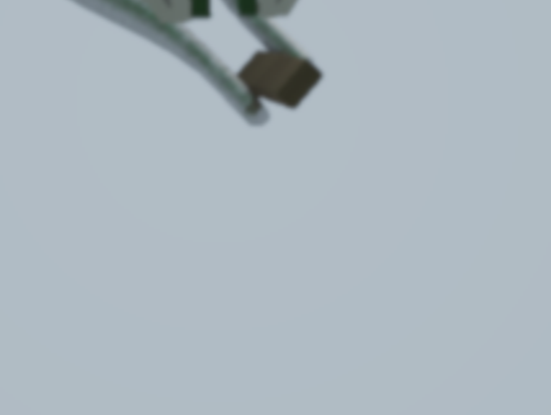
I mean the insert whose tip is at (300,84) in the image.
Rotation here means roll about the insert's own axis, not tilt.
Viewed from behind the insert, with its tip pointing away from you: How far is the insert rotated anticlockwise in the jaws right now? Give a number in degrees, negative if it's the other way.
-10
